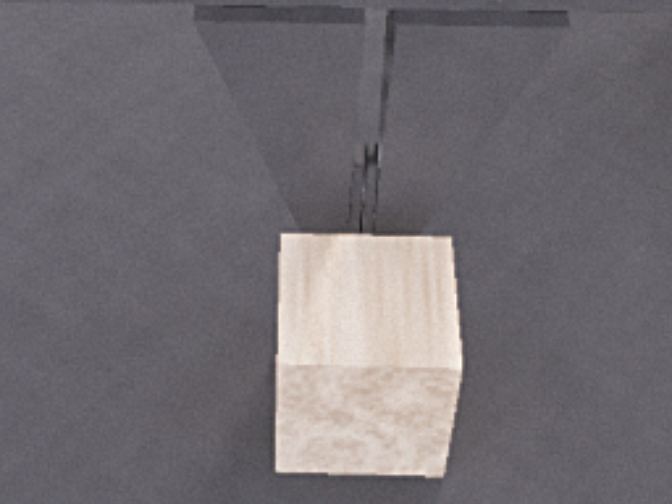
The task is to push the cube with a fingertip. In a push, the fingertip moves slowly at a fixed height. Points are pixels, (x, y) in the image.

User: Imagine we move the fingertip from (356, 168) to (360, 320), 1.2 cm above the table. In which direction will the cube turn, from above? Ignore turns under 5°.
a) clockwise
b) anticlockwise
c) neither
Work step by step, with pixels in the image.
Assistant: In the image, it goes mostly down.
The center of mass is at (362, 355). Projected to the push's height, it's at (361, 365).
The push's line passes through the center of mass.
Pushing down, through the center of mass, slides it with almost no turn.
Answer: c
